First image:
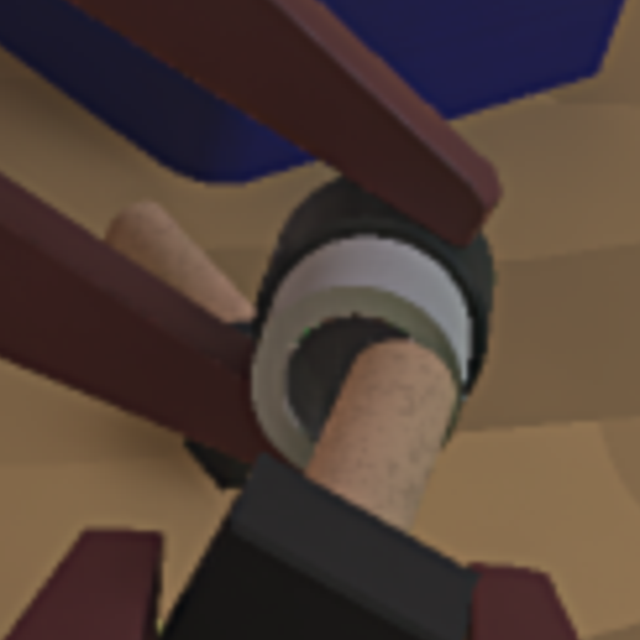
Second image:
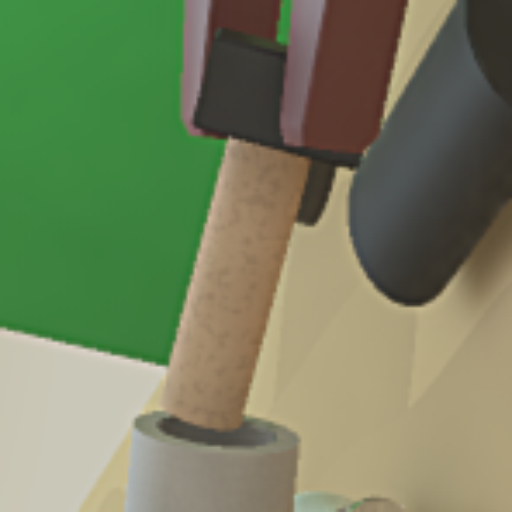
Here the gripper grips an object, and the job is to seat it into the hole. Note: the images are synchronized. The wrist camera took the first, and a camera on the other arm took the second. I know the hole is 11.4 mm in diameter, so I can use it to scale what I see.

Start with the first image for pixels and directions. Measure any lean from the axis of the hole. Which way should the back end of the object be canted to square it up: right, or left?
It should be canted right.
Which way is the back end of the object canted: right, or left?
It's canted left.
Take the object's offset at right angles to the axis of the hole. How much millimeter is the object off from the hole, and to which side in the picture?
3 mm to the right
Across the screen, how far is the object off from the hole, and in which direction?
3 mm to the right
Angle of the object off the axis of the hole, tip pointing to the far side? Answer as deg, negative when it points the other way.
-7.9
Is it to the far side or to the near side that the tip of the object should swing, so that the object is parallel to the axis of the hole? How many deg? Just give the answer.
7.9 degrees to the far side
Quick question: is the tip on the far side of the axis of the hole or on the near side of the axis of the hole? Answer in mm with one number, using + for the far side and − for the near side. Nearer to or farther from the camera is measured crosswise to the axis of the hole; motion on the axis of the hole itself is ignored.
-1
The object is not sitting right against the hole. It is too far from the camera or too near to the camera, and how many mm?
Too near to the camera, by 1 mm.
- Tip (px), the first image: [401, 390]
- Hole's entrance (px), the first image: [356, 386]
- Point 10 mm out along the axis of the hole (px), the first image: [344, 438]
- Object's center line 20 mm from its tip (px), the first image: [346, 529]
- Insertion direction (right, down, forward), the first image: [0.09, -0.15, 0.98]
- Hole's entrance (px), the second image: [216, 430]
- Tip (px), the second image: [200, 413]
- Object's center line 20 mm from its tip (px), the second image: [250, 222]
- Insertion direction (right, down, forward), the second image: [-0.10, 1.00, 0.00]
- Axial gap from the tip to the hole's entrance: 1 mm
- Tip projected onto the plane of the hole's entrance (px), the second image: [199, 421]
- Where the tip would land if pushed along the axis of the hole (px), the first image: [402, 386]
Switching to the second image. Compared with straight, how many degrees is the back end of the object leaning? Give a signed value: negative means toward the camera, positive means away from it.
-2.9°
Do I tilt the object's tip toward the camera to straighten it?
Yes.
